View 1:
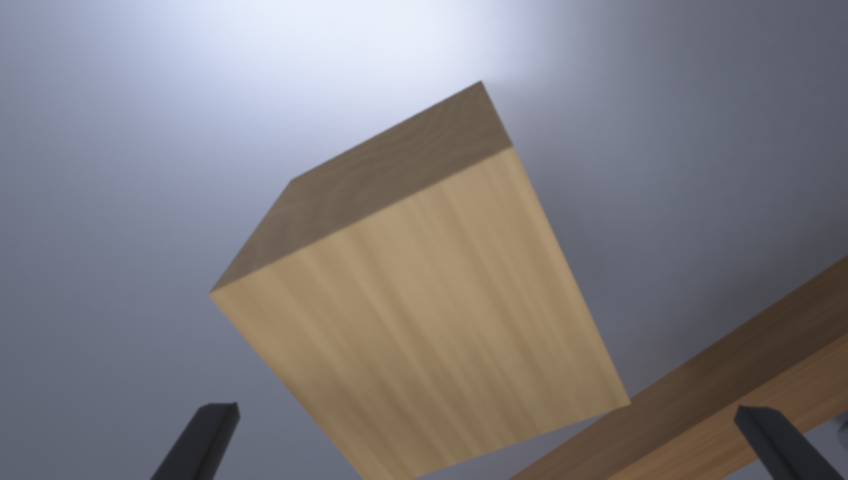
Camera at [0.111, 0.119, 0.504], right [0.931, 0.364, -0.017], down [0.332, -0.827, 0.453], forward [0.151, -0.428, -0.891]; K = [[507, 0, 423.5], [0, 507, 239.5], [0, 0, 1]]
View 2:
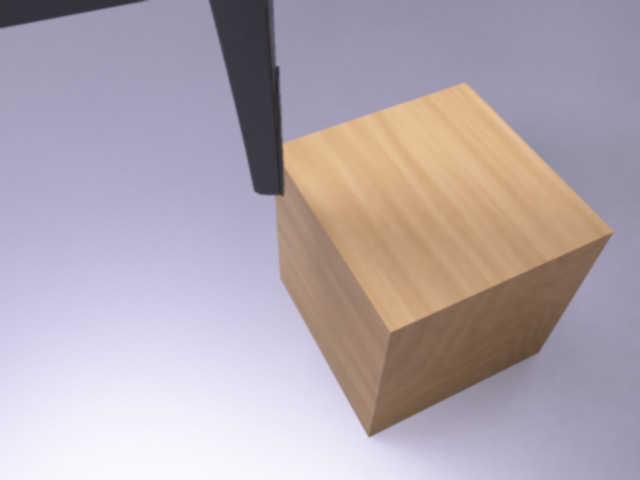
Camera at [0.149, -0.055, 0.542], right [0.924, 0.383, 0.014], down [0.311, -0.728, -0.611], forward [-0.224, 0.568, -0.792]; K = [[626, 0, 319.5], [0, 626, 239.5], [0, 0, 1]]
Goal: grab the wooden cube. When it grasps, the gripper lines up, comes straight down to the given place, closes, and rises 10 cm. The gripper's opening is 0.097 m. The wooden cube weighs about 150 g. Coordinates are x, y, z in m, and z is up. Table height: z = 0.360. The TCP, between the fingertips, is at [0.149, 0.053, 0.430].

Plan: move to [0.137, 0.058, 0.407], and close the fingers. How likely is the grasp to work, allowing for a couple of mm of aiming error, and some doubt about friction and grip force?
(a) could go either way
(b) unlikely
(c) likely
c

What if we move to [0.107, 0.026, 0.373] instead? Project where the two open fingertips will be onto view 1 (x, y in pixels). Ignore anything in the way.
[153, 292] and [466, 293]

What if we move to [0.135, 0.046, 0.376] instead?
[252, 276] and [581, 277]

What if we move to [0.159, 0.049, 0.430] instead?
[282, 438] and [763, 442]

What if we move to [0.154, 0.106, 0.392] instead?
[373, 124] and [814, 122]

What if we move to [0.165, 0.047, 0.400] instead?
[337, 355] and [710, 356]

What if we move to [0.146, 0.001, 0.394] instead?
[236, 434] and [555, 436]
